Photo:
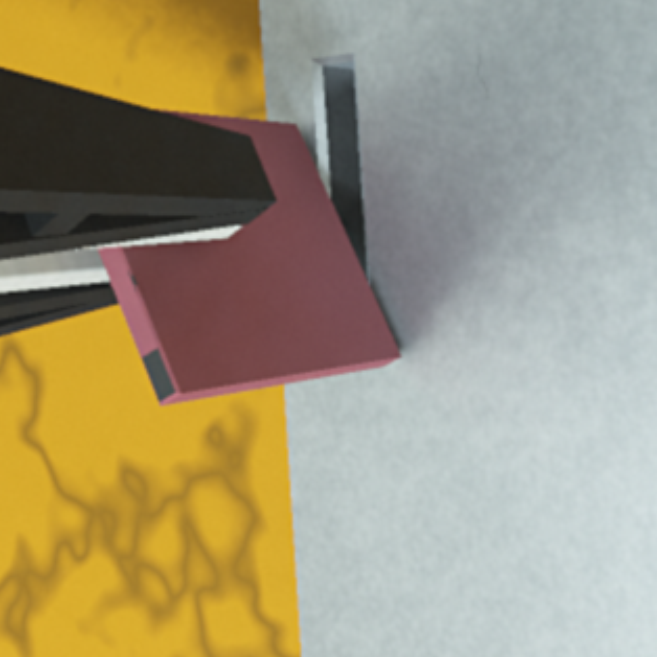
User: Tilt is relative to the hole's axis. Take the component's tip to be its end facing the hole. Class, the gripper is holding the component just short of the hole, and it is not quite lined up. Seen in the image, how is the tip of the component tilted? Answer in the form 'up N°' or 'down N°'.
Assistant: down 2°

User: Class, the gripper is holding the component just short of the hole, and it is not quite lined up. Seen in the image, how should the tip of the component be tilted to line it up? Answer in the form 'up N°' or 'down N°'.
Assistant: up 2°

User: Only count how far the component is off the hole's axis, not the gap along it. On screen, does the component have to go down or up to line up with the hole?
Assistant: Up

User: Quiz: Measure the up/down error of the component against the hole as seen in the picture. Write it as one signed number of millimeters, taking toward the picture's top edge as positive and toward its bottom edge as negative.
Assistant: -3.9 mm

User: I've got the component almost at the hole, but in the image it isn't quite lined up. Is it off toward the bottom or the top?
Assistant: bottom

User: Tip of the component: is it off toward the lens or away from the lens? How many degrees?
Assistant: Away from the lens, 5°

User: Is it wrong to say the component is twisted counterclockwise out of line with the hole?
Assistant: No
